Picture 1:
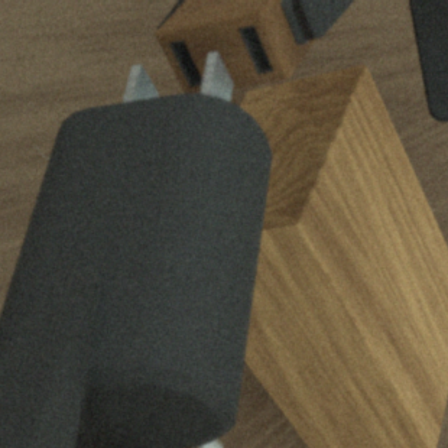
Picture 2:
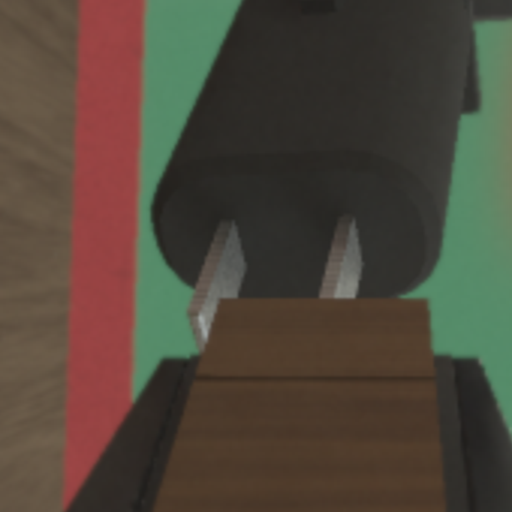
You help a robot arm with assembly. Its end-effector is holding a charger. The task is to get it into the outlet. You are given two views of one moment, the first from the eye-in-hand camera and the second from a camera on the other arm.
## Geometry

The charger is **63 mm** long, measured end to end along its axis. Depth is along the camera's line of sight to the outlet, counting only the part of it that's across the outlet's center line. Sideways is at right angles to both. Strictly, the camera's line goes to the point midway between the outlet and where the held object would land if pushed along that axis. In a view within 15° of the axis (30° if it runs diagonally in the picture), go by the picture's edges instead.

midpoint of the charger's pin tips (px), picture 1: (183, 72)
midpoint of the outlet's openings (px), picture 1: (221, 57)
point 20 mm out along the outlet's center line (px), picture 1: (169, 120)
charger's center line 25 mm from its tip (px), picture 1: (157, 191)
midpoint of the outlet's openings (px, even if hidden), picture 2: (325, 351)
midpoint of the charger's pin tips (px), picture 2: (264, 337)
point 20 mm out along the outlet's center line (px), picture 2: (333, 272)
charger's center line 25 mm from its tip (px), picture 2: (307, 189)
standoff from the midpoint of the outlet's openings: 0.25 cm
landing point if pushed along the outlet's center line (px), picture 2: (261, 348)
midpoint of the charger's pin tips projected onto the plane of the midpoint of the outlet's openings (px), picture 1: (189, 65)
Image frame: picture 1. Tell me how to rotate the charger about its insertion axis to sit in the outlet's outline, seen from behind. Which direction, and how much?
Counterclockwise, 7 degrees
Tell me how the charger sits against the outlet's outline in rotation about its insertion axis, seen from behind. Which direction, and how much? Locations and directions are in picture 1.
Clockwise, 7 degrees
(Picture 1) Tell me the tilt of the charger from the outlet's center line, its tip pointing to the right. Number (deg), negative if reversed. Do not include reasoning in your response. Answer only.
-18
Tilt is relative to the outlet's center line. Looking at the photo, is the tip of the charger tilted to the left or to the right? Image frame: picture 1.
To the left.
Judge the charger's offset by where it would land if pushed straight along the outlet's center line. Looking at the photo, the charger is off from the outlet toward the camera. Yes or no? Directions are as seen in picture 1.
No
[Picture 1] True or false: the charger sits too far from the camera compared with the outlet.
True
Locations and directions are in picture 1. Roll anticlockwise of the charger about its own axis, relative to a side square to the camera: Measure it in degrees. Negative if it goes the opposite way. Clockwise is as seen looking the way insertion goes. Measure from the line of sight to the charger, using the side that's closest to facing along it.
34
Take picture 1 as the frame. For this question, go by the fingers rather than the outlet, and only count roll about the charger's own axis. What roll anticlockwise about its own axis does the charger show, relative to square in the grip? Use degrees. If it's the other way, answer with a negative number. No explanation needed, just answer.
0
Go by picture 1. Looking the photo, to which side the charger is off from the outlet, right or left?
Left
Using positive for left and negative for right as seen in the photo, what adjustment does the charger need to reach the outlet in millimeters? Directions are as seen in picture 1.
-2.8 mm
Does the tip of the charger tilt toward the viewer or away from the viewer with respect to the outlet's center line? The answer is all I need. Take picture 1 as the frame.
toward
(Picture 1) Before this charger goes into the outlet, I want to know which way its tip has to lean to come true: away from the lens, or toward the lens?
Away from the lens
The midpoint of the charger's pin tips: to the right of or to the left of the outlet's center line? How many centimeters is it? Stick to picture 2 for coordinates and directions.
0.59 cm left
